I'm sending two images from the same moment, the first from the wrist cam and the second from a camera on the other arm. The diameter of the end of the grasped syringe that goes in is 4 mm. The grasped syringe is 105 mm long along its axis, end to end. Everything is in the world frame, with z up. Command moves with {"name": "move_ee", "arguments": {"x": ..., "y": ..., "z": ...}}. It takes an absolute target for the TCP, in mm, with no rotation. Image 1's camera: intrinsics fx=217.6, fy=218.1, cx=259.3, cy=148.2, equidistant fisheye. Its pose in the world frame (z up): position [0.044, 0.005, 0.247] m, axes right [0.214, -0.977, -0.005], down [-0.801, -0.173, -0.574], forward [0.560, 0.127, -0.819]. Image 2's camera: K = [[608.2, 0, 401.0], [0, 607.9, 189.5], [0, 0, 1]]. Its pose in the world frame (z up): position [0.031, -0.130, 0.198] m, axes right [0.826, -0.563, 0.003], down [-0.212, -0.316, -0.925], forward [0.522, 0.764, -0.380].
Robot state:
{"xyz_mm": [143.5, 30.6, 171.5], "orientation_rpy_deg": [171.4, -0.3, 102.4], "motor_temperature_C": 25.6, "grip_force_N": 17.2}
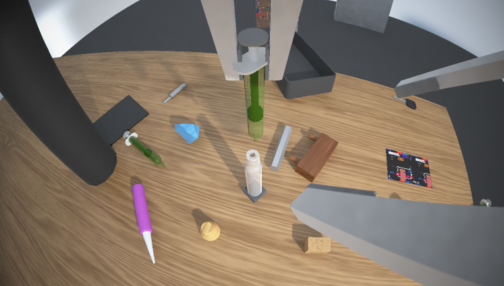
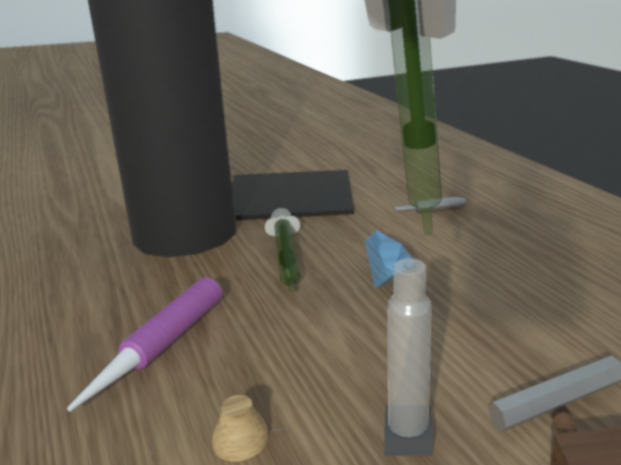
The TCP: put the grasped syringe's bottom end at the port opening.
{"name": "move_ee", "arguments": {"x": 136.6, "y": 32.5, "z": 159.1}}
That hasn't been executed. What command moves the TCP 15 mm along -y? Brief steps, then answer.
Now at [143.5, 30.6, 171.5]
Move by [0.0, -15.0, 0.0]
x: 143.5 + 0.0 = 143.5
y: 30.6 - 15.0 = 15.6
z: 171.5 + 0.0 = 171.5
Answer: {"name": "move_ee", "arguments": {"x": 143.5, "y": 15.6, "z": 171.5}}
